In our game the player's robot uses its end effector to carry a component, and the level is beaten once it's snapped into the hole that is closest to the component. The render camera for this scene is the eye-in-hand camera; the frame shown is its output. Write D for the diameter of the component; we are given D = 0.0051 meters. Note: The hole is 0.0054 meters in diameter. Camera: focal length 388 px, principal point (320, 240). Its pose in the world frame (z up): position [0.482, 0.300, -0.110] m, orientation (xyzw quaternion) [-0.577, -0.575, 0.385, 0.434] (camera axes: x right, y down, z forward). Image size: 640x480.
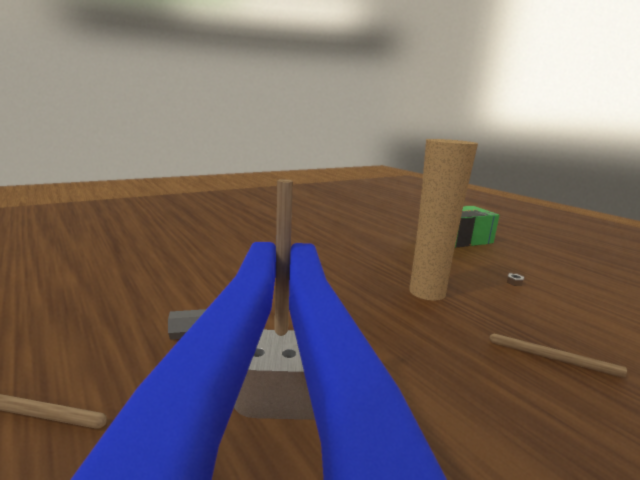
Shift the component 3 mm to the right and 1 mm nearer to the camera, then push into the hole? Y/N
Yes. It's already straight, so go ahead.
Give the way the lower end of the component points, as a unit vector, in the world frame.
[0.00, 0.00, -1.00]
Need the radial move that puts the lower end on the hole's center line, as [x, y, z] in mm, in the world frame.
[0.5, 3.2, 0.0]
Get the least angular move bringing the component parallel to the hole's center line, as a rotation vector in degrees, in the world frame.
[0, 0, 0]
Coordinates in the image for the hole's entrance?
(289, 353)
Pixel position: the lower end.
(281, 334)
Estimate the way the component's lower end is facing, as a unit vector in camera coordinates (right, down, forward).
[-0.05, 0.94, 0.33]
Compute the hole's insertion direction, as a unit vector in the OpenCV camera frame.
[-0.05, 0.94, 0.33]
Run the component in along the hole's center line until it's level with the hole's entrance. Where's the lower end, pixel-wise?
(280, 352)
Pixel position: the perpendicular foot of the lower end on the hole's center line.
(289, 335)
